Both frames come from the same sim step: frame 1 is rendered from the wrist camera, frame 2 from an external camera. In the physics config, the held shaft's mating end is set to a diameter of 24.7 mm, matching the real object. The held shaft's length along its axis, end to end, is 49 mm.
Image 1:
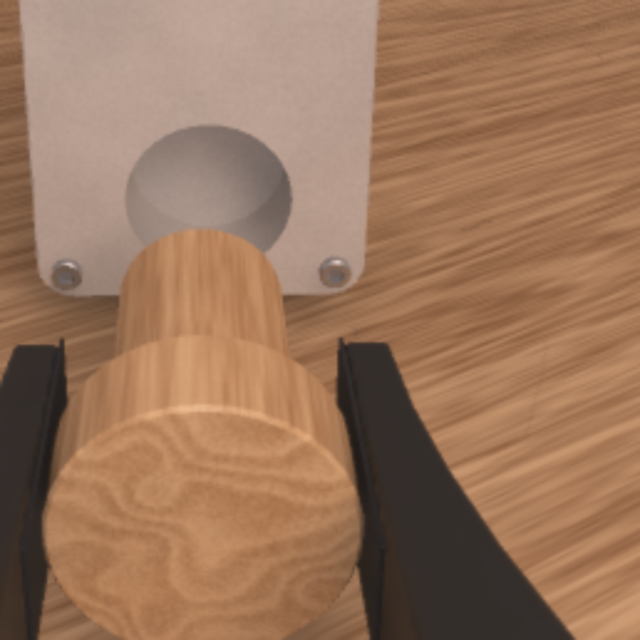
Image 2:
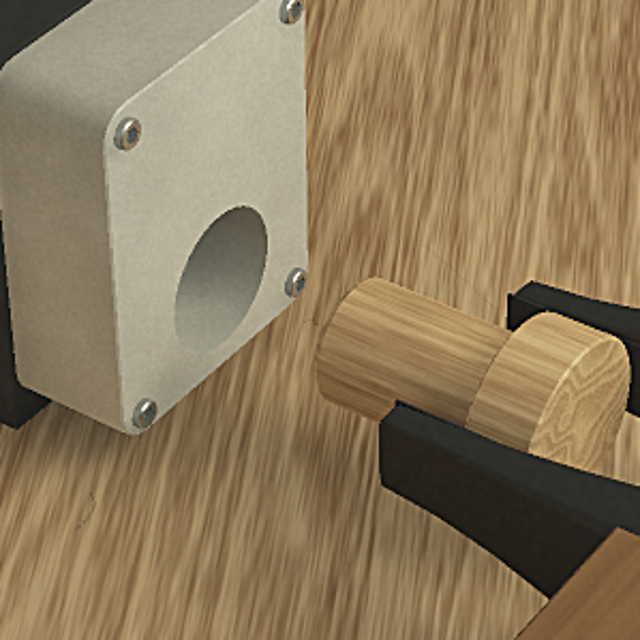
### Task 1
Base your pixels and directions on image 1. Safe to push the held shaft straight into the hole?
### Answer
Yes. It's lined up and straight, so guide it straight in.
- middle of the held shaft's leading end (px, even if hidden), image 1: (200, 292)
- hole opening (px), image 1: (208, 200)
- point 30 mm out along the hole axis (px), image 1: (210, 295)
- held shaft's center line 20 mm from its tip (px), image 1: (201, 374)
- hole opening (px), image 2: (221, 280)
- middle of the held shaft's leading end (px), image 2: (346, 336)
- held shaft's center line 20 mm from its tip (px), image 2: (437, 375)
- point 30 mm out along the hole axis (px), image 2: (351, 335)
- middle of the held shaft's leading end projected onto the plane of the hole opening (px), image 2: (216, 282)
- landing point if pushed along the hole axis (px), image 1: (200, 198)
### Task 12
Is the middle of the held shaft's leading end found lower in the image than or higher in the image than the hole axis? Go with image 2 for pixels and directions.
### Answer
lower
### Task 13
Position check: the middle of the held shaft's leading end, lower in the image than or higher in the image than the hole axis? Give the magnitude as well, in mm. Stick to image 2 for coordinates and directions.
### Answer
1 mm lower
